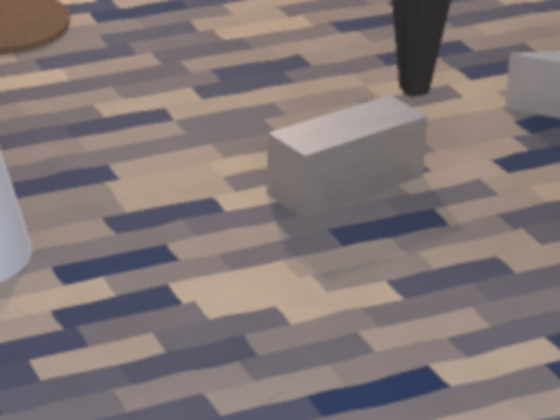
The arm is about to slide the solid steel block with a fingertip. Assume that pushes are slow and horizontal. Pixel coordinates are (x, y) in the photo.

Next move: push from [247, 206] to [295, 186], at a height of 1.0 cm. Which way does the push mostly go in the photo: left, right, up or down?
right

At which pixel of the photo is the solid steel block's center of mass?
[347, 154]

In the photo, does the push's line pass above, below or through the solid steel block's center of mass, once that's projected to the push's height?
Through it

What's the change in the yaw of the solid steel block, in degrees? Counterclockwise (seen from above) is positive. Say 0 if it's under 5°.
0
